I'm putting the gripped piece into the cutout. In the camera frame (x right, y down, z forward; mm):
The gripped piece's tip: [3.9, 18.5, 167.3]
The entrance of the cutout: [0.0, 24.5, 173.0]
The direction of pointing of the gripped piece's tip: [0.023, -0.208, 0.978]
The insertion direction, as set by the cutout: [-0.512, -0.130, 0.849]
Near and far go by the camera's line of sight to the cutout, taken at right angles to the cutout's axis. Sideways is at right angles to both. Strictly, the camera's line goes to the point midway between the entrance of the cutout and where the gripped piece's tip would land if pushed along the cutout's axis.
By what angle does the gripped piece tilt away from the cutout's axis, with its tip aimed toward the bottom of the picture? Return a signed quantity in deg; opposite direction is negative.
-18
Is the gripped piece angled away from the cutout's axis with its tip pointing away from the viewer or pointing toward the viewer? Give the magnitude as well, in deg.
away, 27°
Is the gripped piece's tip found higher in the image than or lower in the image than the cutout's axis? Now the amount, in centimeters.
higher, 0.64 cm
